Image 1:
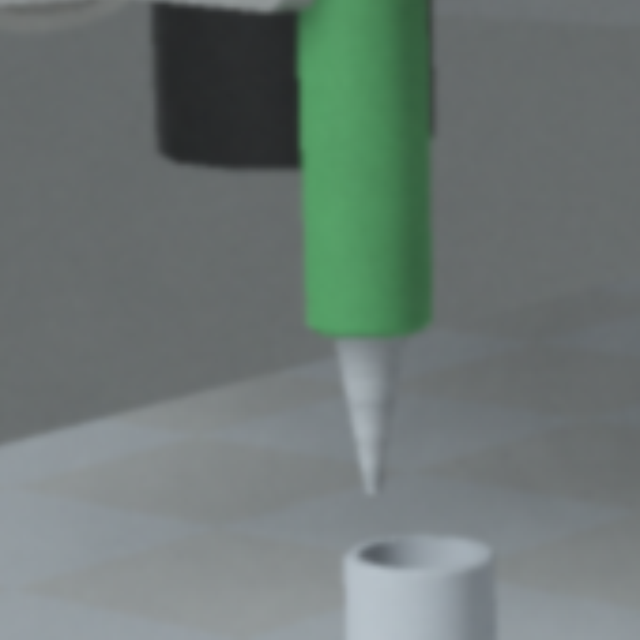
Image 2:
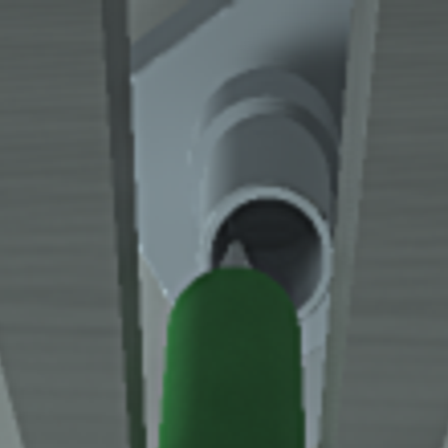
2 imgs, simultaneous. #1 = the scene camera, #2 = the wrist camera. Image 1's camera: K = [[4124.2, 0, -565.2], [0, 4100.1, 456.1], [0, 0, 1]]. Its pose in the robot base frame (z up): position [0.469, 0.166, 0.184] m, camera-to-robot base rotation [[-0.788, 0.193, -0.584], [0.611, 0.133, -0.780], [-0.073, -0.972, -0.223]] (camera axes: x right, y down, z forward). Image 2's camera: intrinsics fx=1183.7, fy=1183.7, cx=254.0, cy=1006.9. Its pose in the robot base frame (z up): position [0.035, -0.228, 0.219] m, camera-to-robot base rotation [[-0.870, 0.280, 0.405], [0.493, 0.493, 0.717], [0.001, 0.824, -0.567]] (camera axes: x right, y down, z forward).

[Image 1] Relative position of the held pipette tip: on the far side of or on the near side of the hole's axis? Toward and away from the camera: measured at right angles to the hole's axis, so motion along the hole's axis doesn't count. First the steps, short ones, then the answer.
Image 1: tip at x=373, y=491, hole at x=419, y=553
Image 2: tip at x=235, y=250, hole at x=267, y=261
Let g be the gap along the axis, d the offset away from image 1's camera, and s the offset to the right in image 1
s ≈ -5.5 mm
In image 1 it looks 7.9 mm out along the axis: 0.97 g + 0.26 d = 7.9
In image 2 it looks -1.4 mm out along the axis: 0.39 g - 0.85 d + 0.35 s = -1.4
Solving: g = 7.4 mm, d = 2.8 mm
Final answer: Far side
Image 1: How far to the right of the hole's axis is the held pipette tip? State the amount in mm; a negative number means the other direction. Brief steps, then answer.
Tip at x=373, y=491, hole at x=419, y=553
Gap along the axis ≈ 7.5 mm
Pushed straight in, it lands at x=375, y=548
Its miss has a component of 44.3 px left
Scale that way ≈ 8.11 px/mm
Offset = 44.3 / 8.11 = 5.5 mm
Final answer: -5.5
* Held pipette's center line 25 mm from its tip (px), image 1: x=369, y=299
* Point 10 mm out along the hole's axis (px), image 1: x=418, y=476
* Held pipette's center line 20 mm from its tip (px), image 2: x=234, y=328
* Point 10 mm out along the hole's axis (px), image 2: x=267, y=298
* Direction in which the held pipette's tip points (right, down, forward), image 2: [0.00, -0.82, 0.57]
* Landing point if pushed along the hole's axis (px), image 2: x=236, y=223
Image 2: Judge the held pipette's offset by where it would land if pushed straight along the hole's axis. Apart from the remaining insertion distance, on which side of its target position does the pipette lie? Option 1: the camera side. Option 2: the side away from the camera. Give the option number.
1
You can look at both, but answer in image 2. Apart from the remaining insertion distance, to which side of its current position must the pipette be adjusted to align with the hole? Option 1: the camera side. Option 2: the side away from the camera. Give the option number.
2
